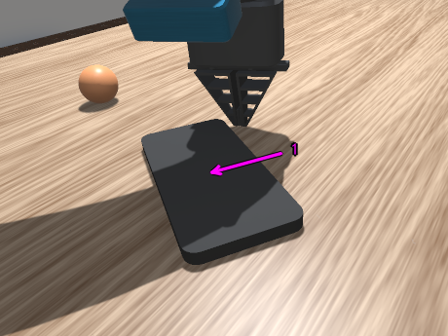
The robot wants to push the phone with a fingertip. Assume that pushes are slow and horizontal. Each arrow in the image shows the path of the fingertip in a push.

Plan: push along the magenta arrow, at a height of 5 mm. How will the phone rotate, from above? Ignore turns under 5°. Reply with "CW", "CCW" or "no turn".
no turn
